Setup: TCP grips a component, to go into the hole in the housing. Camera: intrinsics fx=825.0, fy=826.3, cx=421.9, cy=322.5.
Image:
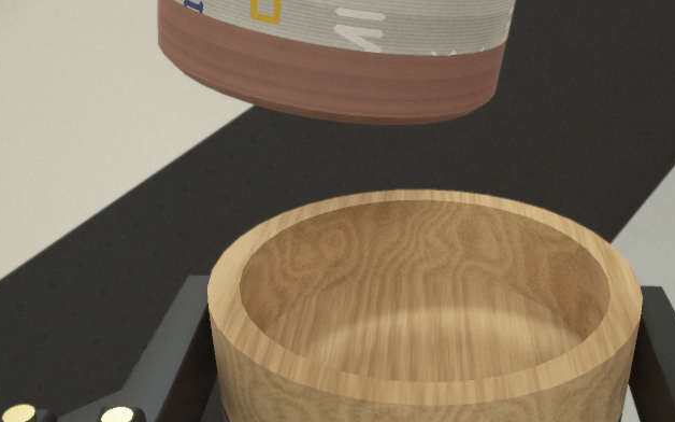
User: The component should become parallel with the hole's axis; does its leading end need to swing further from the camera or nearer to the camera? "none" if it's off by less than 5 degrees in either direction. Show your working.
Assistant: If it were straight, the component would be seen about 75° from end-on
It's seen about 74° from end-on
Its back end leans 75 - 74 = 1° nearer to the camera, so its leading end points further from the camera
=> none

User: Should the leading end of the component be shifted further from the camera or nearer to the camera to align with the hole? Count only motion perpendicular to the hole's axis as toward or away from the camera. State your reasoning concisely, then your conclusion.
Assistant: Leading end at [331, 67], hole at [425, 274]
Gap along the axis ≈ 33.6 mm
Pushed straight in, it lands at [337, 224]
Its miss has a component of 49.6 px further from the camera
Scale that way ≈ 2.22 px/mm
Offset = 49.6 / 2.22 = 22.3 mm
=> nearer

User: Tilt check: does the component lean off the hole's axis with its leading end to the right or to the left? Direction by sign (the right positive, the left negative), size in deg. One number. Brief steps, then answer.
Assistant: Leading end at [331, 67]
10 mm back along its center line: [336, 14]
If it were straight, that would be at [329, 13]
The difference has a component of 7.8 px to the right
At about 5.33 px/mm, that's 7.8 / 5.33 = 1.5 mm
Its back end leans asin(1.5 / 10) = 9° that way, so its leading end points to the left
=> -9

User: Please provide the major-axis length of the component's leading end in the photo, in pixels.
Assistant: 316 px

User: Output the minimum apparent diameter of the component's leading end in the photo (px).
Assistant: 90 px

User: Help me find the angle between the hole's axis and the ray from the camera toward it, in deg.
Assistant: 61 degrees

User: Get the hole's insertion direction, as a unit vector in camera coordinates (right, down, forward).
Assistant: [-0.02, 0.85, 0.53]

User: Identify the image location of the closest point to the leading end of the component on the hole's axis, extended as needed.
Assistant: [429, 103]

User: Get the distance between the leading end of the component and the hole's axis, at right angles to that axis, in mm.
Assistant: 28.6 mm
